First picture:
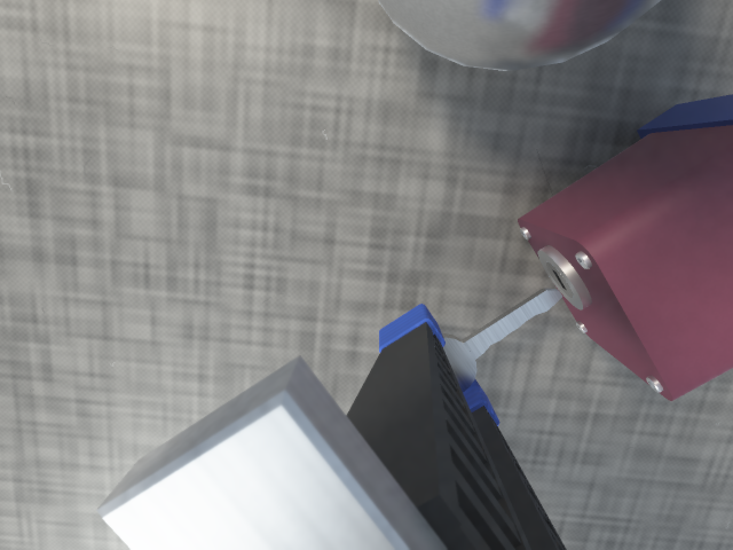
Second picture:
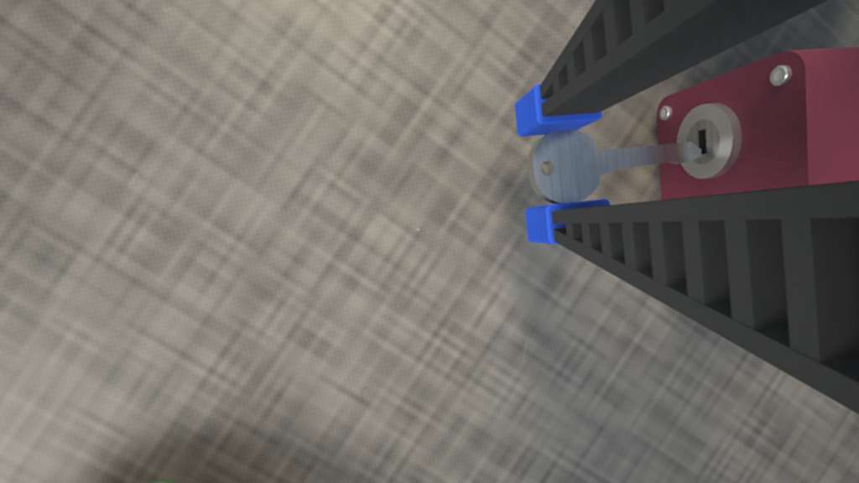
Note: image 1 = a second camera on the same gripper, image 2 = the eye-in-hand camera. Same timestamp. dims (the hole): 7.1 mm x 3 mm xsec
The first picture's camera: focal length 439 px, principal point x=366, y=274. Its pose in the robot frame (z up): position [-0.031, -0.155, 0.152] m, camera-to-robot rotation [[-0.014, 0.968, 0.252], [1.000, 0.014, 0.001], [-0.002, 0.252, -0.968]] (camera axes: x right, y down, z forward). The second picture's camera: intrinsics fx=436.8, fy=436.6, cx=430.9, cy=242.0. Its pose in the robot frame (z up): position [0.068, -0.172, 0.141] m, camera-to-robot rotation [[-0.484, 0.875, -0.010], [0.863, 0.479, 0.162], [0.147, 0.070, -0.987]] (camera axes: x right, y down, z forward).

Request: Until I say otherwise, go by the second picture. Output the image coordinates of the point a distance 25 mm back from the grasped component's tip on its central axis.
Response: x=619, y=161
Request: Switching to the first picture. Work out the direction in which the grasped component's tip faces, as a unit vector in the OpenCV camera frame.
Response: [0.82, -0.56, -0.12]
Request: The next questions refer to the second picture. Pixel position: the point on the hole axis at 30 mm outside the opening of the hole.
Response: x=607, y=150
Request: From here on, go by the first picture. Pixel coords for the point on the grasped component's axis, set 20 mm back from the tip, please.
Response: x=502, y=328
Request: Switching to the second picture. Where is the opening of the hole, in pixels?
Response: x=702, y=142
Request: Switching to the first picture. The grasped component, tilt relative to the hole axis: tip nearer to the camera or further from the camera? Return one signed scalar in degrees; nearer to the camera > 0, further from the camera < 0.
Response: -1
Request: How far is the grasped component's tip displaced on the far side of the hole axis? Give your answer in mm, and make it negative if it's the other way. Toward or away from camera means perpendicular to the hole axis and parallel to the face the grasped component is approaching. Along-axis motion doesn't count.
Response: 1
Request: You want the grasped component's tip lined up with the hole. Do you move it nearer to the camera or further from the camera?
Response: nearer
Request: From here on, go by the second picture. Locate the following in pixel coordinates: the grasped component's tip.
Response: x=697, y=153
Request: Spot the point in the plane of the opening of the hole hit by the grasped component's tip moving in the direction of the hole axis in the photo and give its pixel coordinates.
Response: x=704, y=153
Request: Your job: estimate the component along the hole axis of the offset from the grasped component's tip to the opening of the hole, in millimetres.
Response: 2
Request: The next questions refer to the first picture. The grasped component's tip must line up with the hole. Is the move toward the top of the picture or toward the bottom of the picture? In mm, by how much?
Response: 3 mm up
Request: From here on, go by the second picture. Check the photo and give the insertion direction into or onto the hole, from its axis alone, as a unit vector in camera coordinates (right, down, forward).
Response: [0.98, -0.11, 0.14]
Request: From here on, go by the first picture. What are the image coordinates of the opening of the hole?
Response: x=559, y=279
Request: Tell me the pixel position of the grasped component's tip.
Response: x=559, y=292
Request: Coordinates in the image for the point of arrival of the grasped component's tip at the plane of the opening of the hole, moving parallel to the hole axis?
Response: x=565, y=288
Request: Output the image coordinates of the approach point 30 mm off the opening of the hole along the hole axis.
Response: x=473, y=332
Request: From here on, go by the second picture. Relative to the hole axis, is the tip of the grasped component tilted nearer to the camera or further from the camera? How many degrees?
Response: 2 degrees further
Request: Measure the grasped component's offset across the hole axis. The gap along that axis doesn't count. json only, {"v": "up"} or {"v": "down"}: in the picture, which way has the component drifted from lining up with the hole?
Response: {"v": "down"}
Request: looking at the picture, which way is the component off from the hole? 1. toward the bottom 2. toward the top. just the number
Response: 1
